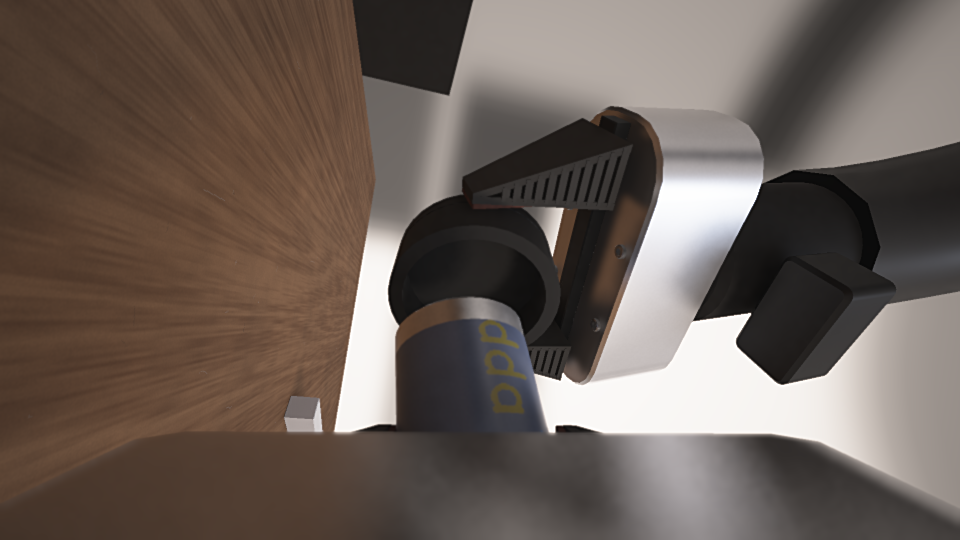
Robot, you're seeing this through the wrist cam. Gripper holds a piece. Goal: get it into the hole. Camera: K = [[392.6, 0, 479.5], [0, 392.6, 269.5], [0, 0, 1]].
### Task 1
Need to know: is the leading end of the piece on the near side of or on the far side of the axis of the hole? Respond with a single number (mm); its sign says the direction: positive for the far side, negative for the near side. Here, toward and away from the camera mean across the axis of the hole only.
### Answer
2.6

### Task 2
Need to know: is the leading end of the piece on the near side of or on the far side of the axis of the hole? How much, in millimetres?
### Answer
far side, 2.6 mm

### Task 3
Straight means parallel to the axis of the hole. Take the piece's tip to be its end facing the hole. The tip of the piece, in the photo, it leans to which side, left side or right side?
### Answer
left

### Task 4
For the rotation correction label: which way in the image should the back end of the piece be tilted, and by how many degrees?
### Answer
Left, 9.0°

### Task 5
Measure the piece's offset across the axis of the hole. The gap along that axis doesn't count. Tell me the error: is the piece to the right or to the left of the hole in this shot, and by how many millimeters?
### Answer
To the left, 4.9 millimeters

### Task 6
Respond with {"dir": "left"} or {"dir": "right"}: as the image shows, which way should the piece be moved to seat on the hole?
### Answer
{"dir": "right"}

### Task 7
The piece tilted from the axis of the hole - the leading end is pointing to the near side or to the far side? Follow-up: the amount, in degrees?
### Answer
near side, 13.8 deg

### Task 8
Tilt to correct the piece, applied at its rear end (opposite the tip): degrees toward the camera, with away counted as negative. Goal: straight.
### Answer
13.8°
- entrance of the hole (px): (474, 301)
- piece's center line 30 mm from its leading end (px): (471, 424)
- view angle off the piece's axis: 57.9 deg
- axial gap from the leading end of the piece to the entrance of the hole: 11.8 mm
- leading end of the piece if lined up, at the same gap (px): (474, 325)
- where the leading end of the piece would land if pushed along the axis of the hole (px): (459, 306)
